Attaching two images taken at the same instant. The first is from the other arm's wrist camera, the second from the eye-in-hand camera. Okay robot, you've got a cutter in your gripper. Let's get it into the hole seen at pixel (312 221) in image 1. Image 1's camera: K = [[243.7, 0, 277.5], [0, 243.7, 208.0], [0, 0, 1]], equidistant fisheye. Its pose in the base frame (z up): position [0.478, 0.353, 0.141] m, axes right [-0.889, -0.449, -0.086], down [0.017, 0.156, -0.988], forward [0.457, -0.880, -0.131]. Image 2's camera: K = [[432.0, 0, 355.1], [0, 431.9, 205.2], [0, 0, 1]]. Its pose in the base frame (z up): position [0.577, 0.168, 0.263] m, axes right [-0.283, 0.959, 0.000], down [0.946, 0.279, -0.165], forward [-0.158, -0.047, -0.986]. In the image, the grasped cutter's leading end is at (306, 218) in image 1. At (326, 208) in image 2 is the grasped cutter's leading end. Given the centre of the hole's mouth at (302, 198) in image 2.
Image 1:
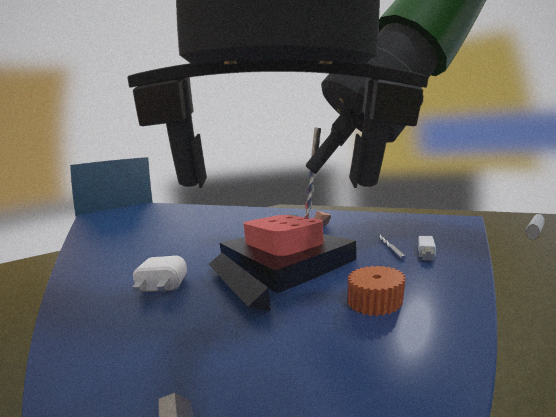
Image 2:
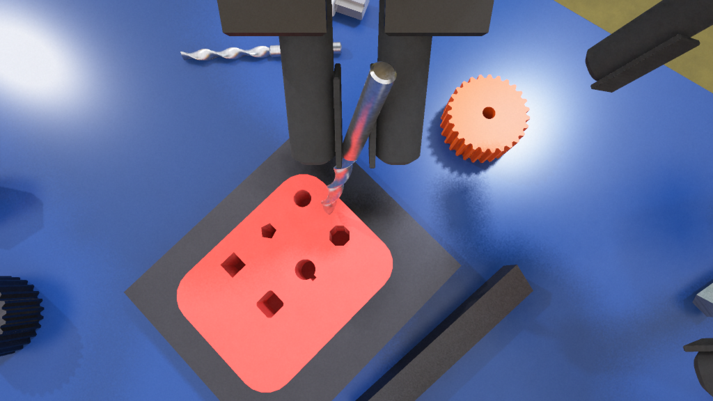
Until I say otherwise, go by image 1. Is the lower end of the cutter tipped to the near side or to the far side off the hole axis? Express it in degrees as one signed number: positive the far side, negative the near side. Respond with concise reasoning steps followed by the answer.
If it were straight, the cutter would be seen about 80° from end-on
It's seen about 67° from end-on
Its upper end leans 80 - 67 = 13° to the near side, so its lower end points to the far side
Answer: 13

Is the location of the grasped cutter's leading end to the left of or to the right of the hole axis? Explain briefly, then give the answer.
Lower end at (306, 218), hole at (312, 221)
Gap along the axis ≈ 4.7 mm
Pushed straight in, it lands at (306, 223)
Its miss has a component of 5.6 px left
Scale that way ≈ 1.08 px/mm
Offset = 5.6 / 1.08 = 5.2 mm
Answer: Left

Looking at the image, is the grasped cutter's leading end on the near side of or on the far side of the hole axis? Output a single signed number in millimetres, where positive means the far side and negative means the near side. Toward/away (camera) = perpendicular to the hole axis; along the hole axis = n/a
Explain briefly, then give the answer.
Image 1: lower end at (306, 218), hole at (312, 221)
Image 2: lower end at (326, 208), hole at (302, 198)
Let g be the gap along the axis, d the offset away from image 1's camera, and s the offset to the right in image 1
s ≈ -5.2 mm
In image 1 it looks 2.8 mm out along the axis: 0.98 g + 0.19 d = 2.8
In image 2 it looks 5.5 mm across the axis (right is positive): -0.86 d + 0.5 s = 5.5
Solving: g = 4.7 mm, d = -9.4 mm
Answer: -9.4

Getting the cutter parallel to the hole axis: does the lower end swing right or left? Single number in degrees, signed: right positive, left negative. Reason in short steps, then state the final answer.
Lower end at (306, 218)
50 mm back along its center line: (313, 163)
If it were straight, that would be at (302, 162)
The difference has a component of 11.0 px right
At about 1.16 px/mm, that's 11.0 / 1.16 = 9.5 mm
Its upper end leans asin(9.5 / 50) = 11° that way, so its lower end points left
Answer: 11
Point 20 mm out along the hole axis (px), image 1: (311, 200)
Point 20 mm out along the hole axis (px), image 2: (295, 187)
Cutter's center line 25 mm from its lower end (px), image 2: (338, 180)
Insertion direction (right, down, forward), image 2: [0.00, 0.17, 0.99]
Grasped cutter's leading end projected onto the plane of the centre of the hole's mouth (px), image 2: (327, 209)

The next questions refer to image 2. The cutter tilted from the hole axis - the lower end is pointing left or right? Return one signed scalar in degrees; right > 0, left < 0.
-12

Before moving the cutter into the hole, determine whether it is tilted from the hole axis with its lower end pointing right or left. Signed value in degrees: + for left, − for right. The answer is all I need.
12

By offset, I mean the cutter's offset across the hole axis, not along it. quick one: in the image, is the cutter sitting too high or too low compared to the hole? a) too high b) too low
b

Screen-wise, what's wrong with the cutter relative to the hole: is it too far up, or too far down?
It's too far down on the screen.
